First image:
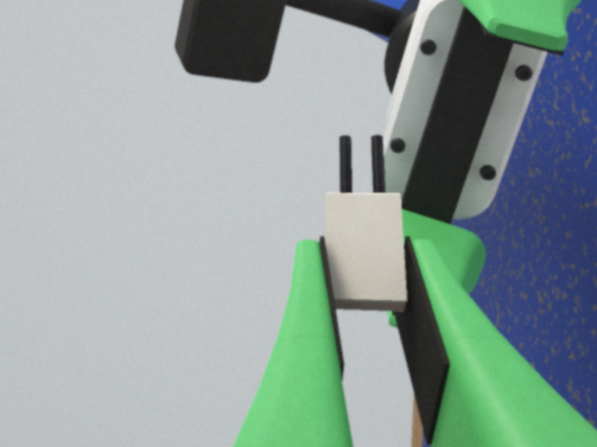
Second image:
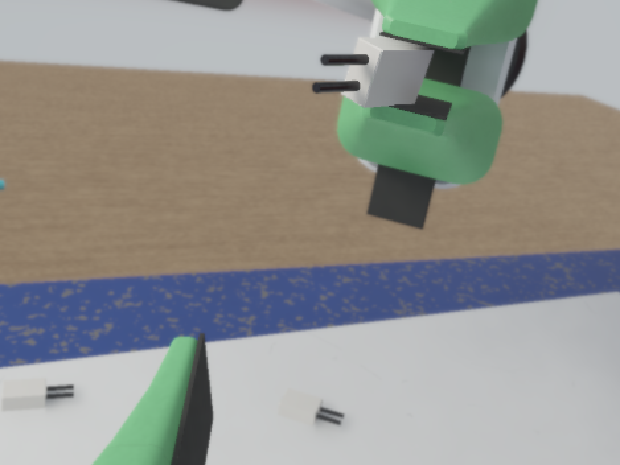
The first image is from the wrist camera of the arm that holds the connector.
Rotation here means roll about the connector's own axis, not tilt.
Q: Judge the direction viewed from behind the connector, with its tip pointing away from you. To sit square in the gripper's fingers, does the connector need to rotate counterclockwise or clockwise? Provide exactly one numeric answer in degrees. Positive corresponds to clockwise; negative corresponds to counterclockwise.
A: 9
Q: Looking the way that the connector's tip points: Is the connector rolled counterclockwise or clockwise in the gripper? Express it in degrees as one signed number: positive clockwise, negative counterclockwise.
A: -9
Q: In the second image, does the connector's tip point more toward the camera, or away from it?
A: Toward
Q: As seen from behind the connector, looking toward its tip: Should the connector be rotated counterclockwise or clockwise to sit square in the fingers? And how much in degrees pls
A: 9° clockwise
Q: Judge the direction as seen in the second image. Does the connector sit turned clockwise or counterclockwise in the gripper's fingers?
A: Clockwise
